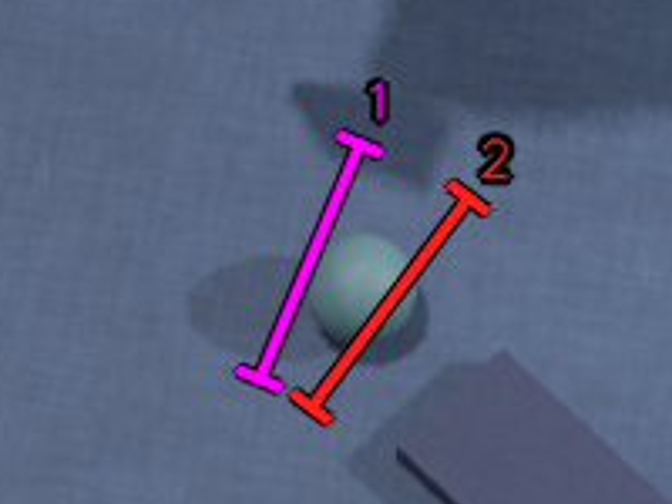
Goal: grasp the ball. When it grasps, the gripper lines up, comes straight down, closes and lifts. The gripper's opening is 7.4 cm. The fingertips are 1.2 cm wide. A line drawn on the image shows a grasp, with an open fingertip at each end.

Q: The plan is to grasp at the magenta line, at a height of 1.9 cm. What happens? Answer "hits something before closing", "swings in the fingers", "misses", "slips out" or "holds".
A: slips out
